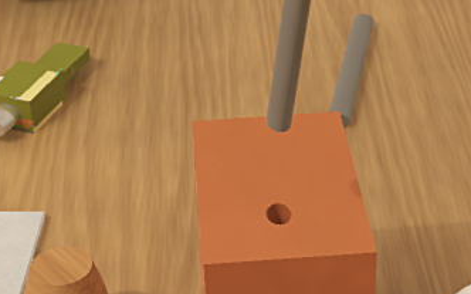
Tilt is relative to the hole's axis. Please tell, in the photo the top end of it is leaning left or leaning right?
right
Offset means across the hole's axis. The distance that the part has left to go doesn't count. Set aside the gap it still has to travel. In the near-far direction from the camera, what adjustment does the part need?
Move it farther from the camera.
